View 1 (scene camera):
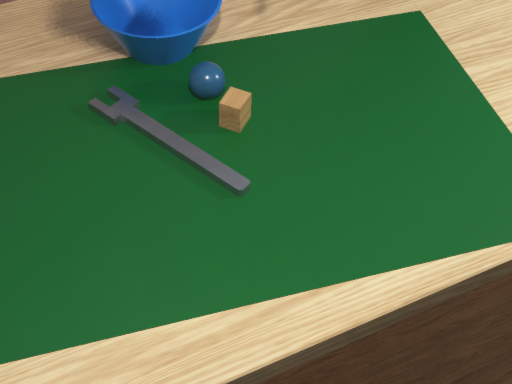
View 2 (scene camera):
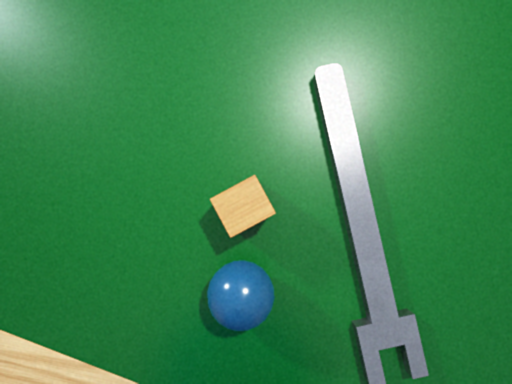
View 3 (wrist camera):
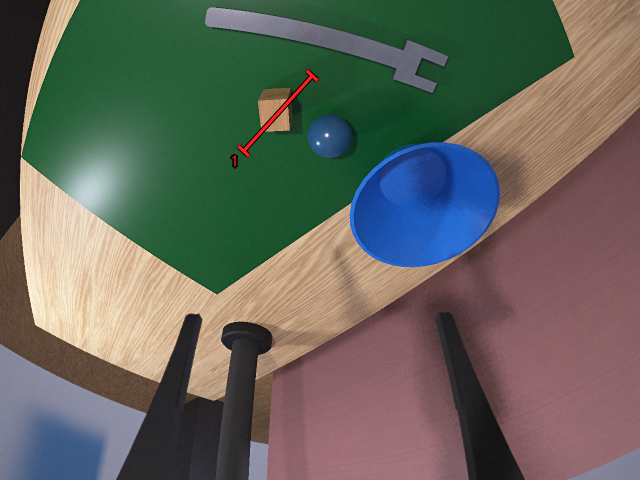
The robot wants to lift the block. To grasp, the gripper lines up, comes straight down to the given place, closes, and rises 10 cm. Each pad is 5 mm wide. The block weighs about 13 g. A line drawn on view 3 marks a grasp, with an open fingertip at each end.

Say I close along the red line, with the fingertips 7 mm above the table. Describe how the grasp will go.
It slips out as the fingers close.

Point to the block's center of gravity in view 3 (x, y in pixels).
[276, 109]
